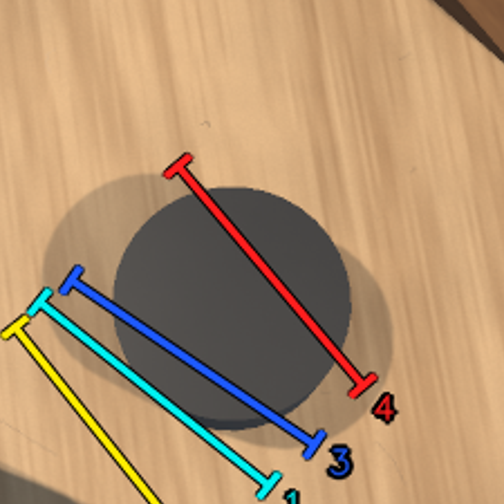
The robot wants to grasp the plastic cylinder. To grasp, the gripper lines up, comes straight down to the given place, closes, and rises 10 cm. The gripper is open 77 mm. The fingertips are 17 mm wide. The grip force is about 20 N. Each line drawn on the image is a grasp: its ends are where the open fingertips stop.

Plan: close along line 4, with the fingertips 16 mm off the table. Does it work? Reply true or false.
true
